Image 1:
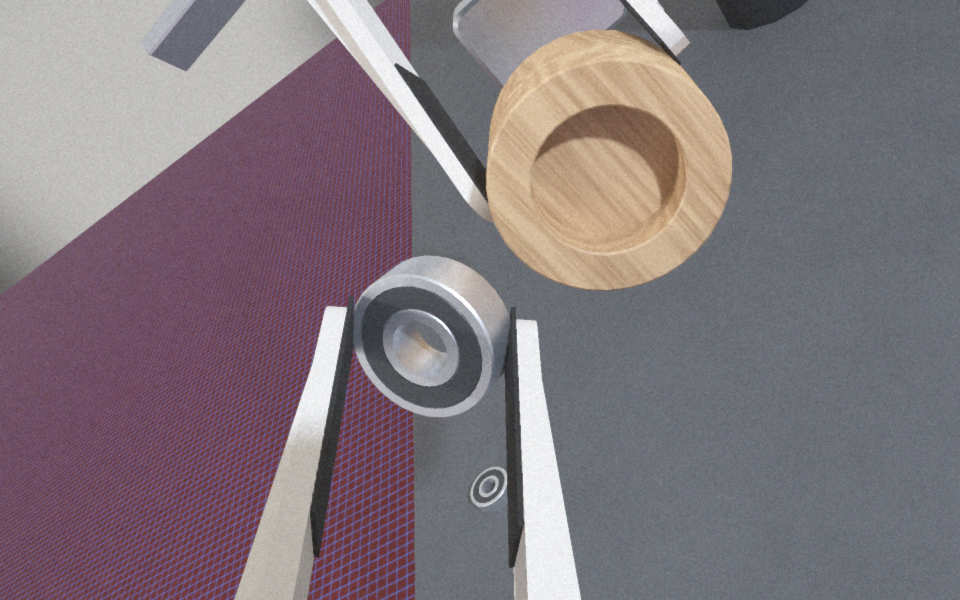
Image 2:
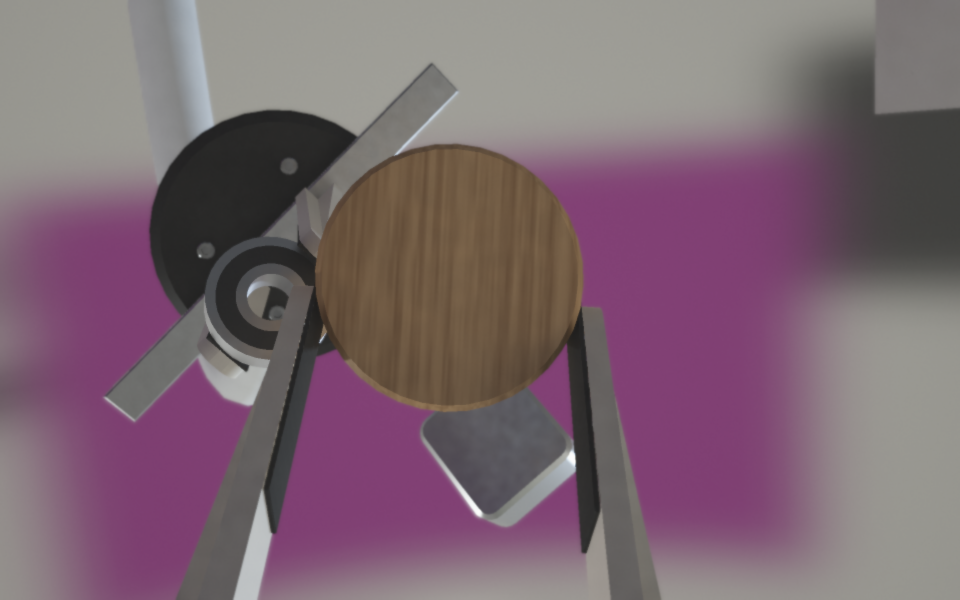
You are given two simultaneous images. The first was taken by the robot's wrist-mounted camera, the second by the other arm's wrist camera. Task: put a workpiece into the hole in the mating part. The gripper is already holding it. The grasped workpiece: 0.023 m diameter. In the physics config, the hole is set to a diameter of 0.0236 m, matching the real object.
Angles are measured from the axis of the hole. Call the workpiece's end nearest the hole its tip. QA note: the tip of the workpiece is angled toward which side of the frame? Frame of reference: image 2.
Right
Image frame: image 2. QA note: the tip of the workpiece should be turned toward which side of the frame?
Left
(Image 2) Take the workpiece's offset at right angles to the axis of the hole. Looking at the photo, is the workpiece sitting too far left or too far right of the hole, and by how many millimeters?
Too far left, 31.0 mm
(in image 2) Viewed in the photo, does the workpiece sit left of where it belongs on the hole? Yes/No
Yes
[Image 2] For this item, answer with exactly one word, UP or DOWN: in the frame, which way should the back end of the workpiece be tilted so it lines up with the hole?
UP
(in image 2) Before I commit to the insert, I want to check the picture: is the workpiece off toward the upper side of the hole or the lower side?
It's off toward the lower side in the picture.
